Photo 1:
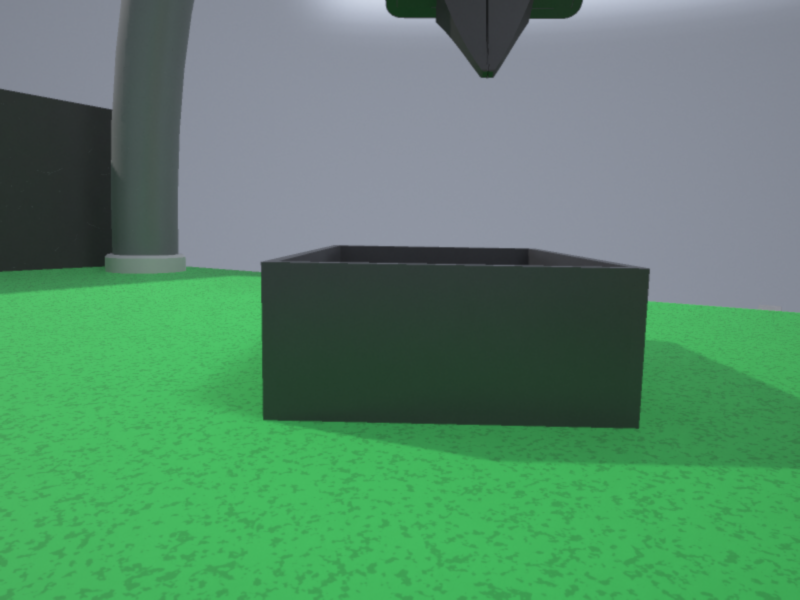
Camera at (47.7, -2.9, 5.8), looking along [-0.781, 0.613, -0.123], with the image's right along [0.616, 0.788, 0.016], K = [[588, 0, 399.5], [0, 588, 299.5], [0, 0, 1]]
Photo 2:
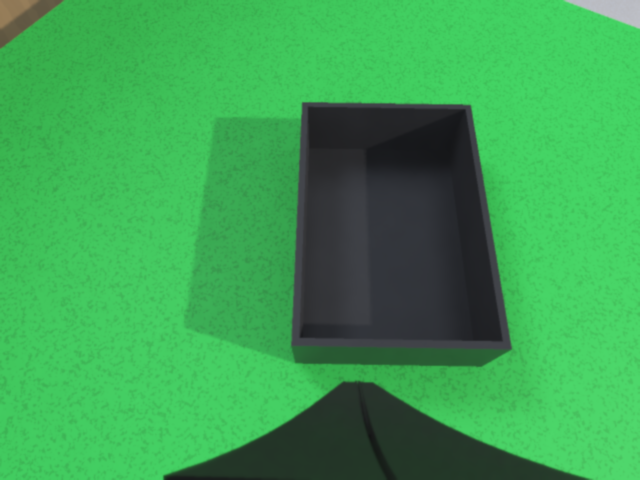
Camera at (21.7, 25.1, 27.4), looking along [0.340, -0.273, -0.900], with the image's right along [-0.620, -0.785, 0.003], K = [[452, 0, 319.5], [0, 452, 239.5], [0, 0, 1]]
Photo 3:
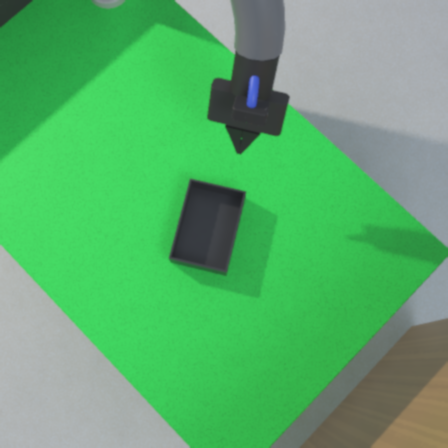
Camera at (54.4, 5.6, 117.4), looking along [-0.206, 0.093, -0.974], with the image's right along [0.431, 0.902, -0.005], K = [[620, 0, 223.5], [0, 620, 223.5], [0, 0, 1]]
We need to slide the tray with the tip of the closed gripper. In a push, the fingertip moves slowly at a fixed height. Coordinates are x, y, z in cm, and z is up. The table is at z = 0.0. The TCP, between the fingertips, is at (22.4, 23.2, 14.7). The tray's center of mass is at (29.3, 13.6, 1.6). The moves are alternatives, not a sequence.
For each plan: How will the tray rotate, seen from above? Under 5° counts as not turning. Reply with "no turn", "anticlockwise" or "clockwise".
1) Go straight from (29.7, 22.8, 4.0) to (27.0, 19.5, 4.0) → anticlockwise
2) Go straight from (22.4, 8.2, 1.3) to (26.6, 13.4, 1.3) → clockwise
